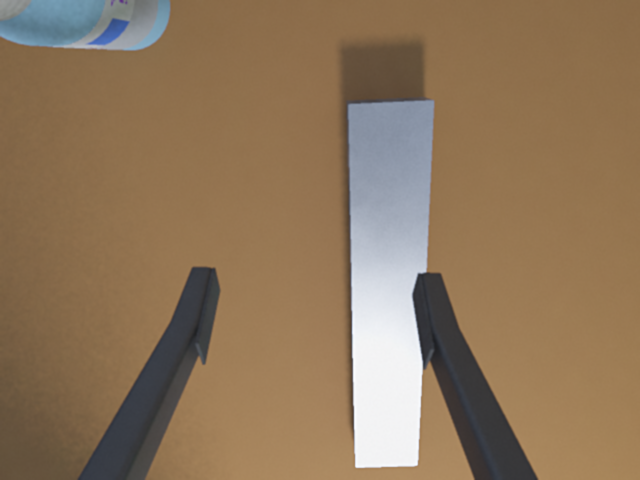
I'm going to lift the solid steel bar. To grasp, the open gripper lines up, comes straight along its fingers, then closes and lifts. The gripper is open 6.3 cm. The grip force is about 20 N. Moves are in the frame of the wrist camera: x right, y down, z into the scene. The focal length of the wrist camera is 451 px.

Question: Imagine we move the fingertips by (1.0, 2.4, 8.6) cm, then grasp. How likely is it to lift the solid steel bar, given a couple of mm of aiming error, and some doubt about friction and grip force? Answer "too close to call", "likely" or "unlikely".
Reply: unlikely

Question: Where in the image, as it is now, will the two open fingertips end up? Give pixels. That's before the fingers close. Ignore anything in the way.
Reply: (274, 310) and (397, 313)
